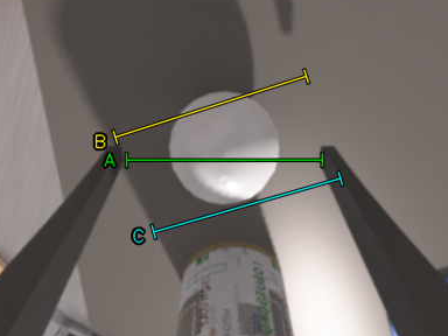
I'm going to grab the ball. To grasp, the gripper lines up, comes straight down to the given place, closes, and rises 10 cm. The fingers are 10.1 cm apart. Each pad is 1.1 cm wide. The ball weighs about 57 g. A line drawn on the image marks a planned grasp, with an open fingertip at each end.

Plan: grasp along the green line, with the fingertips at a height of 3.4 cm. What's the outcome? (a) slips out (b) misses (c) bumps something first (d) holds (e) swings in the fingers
d
